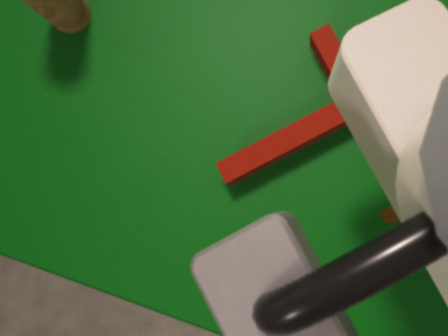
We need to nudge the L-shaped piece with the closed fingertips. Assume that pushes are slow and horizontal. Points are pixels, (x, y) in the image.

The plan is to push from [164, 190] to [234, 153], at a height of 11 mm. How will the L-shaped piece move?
It slides along with almost no turn.
